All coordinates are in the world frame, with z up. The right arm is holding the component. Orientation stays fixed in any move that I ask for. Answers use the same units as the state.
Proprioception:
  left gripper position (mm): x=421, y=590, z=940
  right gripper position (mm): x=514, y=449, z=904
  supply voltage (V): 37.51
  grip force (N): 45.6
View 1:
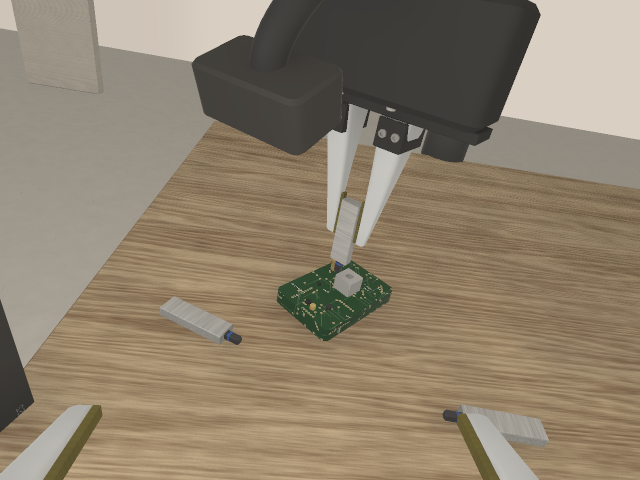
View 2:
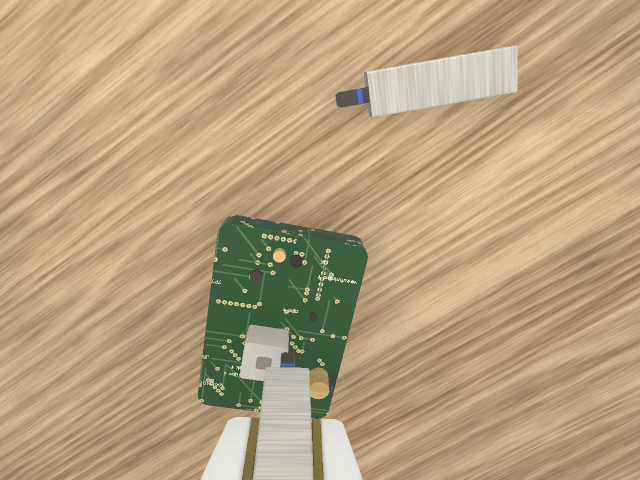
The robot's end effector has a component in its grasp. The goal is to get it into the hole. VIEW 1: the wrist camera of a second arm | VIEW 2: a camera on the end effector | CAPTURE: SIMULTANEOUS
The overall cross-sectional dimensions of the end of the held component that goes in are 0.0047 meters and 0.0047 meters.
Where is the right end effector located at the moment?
x=514, y=449, z=904
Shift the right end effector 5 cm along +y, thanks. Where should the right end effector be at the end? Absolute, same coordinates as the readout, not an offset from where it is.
x=514, y=499, z=904
